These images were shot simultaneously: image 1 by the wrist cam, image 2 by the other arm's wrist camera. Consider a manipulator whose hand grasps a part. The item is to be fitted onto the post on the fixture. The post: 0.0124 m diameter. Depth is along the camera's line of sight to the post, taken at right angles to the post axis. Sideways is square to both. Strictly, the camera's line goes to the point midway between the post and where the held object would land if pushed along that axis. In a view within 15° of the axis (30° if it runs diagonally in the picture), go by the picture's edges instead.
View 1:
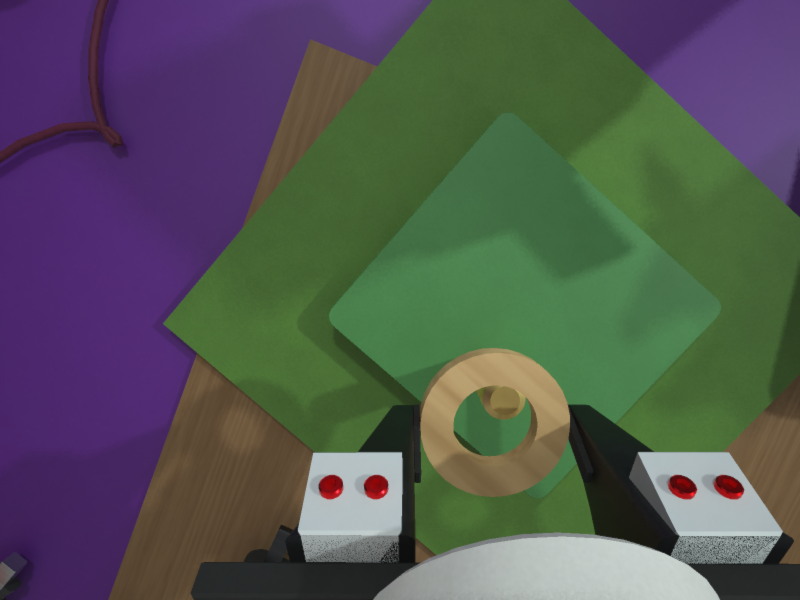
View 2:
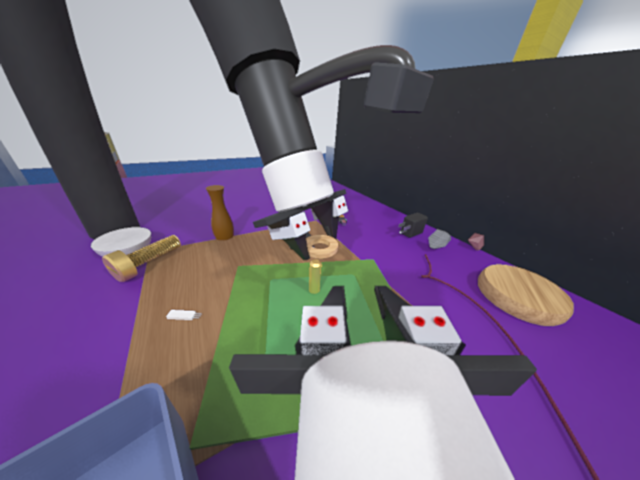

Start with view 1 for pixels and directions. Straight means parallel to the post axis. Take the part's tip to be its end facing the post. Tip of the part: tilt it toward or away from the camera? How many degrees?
Away, 2.5°
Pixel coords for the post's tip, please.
(505, 400)
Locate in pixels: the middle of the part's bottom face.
(490, 417)
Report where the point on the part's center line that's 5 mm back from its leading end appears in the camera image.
(494, 425)
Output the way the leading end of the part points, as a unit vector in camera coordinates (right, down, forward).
[-0.01, -0.13, 0.99]
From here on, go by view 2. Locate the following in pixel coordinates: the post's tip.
(315, 261)
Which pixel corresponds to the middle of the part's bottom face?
(320, 248)
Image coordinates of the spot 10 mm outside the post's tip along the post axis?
(316, 254)
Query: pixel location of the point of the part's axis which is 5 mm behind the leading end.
(320, 244)
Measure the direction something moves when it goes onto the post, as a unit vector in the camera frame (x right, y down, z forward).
[-0.06, 0.85, 0.52]
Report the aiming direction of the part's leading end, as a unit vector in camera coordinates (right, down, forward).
[-0.01, 0.85, 0.52]
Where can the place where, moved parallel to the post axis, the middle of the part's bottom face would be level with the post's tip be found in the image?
(319, 259)
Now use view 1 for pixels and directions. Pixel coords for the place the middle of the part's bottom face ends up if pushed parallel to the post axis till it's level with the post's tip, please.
(482, 401)
